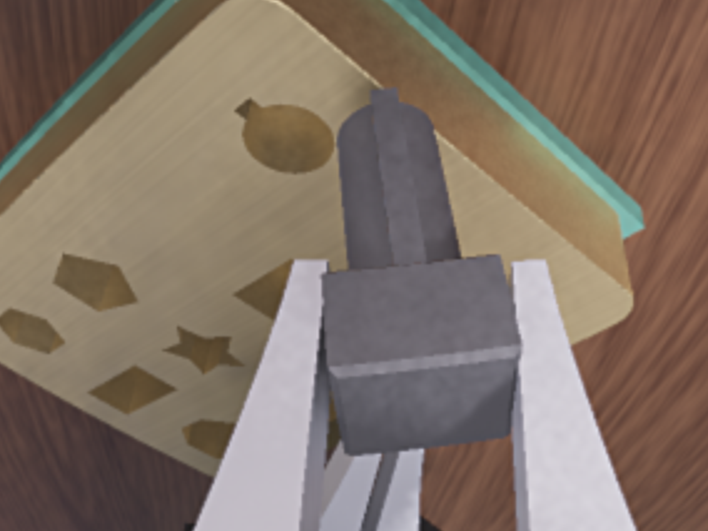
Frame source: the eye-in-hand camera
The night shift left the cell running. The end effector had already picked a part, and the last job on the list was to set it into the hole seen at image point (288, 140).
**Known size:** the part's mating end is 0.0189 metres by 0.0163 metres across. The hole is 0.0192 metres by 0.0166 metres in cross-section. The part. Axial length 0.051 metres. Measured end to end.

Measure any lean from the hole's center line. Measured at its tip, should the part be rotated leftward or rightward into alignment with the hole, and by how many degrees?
Rightward, 9°
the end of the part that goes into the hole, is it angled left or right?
left
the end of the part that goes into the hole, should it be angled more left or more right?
right
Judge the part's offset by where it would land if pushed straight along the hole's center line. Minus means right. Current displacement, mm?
-16.4 mm
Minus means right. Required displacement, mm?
16.4 mm
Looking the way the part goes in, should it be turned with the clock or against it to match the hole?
Against it
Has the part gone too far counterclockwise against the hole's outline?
No
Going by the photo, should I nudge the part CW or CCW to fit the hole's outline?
Nudge it 42° CCW.
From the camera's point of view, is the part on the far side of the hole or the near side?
The near side
